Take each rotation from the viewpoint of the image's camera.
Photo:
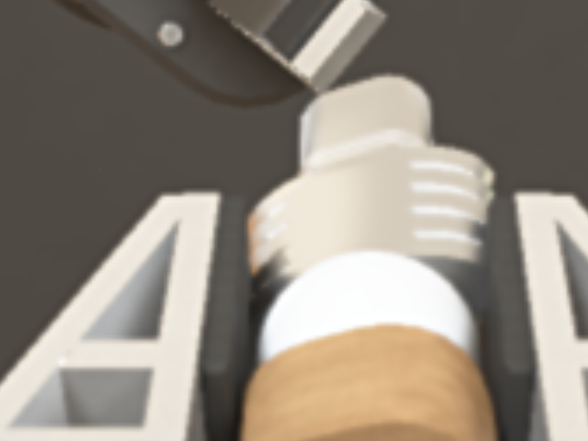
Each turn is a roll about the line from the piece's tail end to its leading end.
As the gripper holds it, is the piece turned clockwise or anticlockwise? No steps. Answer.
Anticlockwise
